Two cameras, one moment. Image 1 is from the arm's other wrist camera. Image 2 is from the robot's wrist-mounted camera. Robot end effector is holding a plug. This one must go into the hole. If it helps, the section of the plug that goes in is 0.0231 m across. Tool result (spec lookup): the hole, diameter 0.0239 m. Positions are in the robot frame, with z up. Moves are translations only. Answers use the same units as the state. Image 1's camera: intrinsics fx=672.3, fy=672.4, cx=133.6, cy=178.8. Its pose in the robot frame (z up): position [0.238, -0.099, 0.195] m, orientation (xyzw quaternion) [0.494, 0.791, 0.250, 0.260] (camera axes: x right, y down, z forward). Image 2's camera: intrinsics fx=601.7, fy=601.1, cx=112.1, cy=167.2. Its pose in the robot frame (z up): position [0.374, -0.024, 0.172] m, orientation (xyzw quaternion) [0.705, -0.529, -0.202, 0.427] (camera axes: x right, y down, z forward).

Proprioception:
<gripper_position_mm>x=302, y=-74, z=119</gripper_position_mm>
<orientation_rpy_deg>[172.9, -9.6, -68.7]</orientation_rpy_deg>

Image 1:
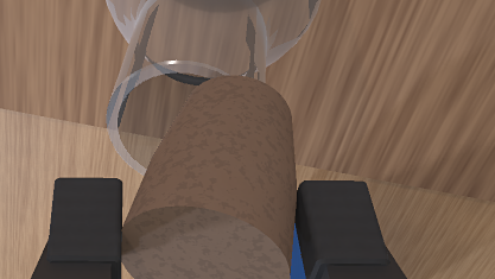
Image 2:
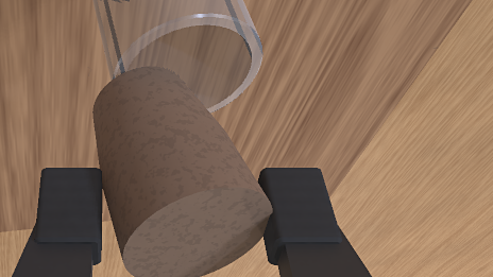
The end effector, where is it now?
x=302, y=-74, z=119
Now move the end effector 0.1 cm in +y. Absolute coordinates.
x=302, y=-73, z=119
